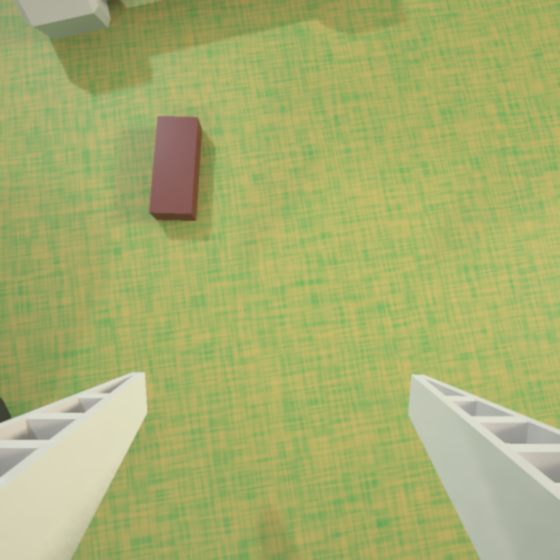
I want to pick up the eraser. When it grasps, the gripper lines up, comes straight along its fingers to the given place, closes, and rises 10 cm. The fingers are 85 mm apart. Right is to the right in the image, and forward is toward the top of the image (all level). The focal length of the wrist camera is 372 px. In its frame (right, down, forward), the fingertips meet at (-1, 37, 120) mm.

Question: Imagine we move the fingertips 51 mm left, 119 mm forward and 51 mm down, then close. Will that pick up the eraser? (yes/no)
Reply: yes
